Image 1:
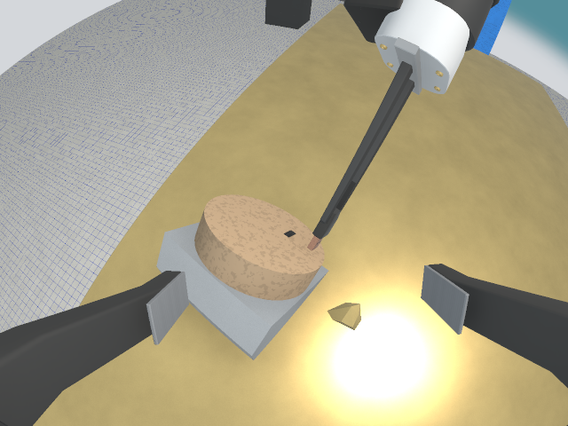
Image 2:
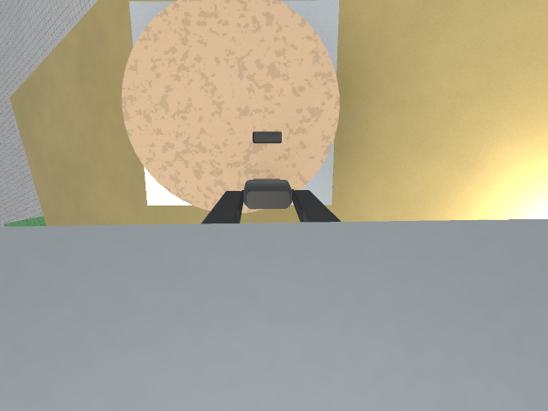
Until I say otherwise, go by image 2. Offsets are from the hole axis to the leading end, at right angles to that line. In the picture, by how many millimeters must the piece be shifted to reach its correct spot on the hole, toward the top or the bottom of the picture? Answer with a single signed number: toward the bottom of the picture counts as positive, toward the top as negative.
-20.3 mm
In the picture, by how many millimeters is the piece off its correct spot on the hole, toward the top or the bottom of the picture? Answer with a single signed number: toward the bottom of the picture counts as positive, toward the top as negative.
+20.3 mm
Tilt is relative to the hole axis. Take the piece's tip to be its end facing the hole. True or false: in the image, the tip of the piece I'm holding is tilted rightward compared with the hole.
False
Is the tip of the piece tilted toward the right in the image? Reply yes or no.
no
